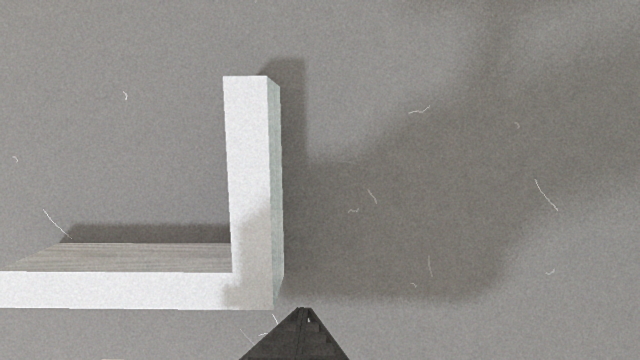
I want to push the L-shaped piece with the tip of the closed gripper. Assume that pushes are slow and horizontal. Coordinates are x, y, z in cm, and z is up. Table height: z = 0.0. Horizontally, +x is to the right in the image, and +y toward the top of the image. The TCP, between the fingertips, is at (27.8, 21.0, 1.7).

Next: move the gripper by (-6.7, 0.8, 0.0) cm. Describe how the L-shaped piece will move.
It slides along with almost no turn.
